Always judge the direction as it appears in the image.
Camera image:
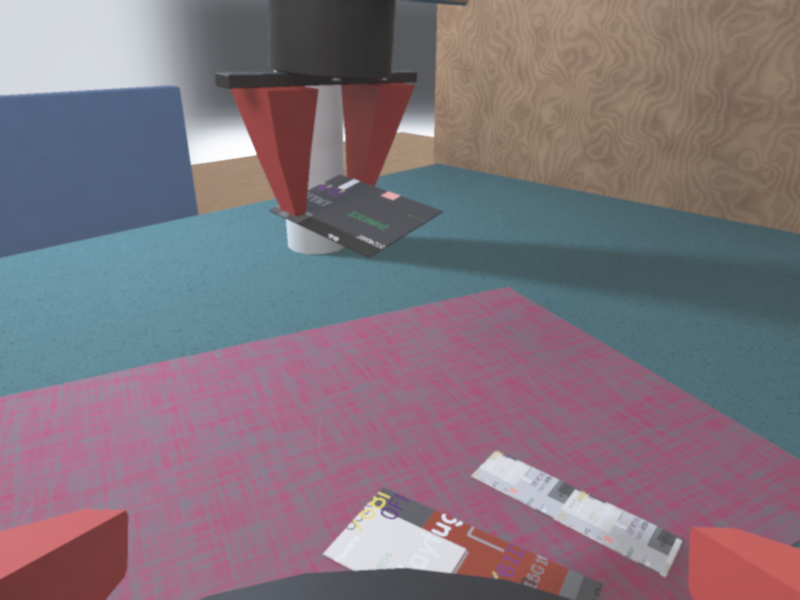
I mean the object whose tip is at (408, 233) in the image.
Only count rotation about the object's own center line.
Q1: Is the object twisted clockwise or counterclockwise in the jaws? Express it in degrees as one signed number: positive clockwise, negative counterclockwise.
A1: -16
